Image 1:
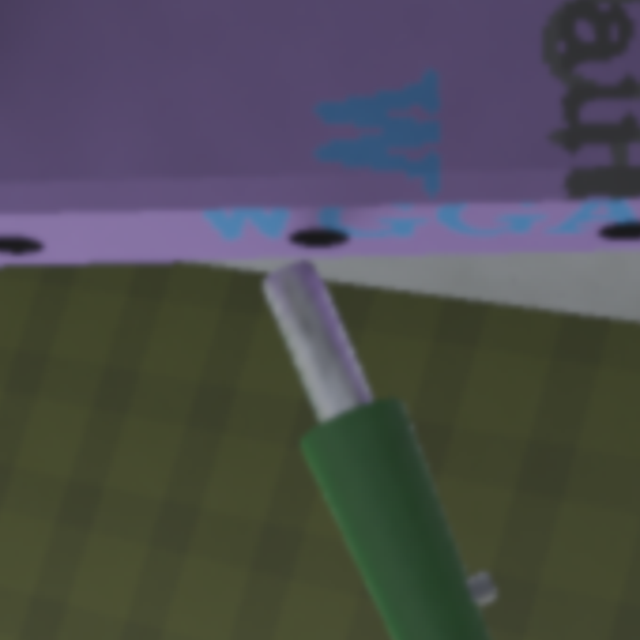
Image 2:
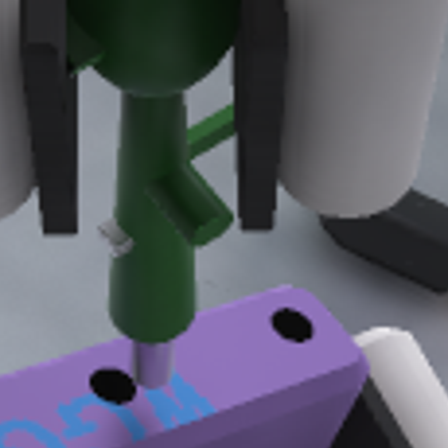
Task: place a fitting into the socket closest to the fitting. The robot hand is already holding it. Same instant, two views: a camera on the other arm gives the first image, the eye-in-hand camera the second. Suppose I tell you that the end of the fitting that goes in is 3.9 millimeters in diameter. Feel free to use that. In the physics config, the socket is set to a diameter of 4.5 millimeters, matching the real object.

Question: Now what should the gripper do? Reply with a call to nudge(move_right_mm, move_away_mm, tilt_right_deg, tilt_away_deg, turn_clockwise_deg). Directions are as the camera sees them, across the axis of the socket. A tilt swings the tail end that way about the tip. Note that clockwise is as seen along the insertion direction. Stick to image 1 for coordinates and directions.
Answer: nudge(2.1, 1.7, -21, 5, 0)
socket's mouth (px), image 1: (318, 238)
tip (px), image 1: (288, 274)
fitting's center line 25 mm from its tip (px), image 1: (427, 602)
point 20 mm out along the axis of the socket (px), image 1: (321, 516)
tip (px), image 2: (151, 370)
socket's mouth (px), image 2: (113, 385)
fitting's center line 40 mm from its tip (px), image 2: (153, 104)
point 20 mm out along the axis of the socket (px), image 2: (176, 229)
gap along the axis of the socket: 0.32 cm
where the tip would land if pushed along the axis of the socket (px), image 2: (142, 394)
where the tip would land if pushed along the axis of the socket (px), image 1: (288, 230)

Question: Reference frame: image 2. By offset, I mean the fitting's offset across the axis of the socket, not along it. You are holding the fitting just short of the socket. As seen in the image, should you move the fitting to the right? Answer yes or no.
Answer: No

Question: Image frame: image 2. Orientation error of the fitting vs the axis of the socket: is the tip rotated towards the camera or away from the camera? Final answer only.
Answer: away
